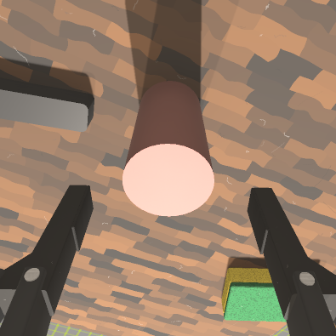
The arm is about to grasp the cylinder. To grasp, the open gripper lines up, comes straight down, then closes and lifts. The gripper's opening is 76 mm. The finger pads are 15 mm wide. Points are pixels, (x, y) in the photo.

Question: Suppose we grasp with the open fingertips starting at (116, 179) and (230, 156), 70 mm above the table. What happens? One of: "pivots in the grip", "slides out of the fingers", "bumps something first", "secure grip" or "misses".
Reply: secure grip
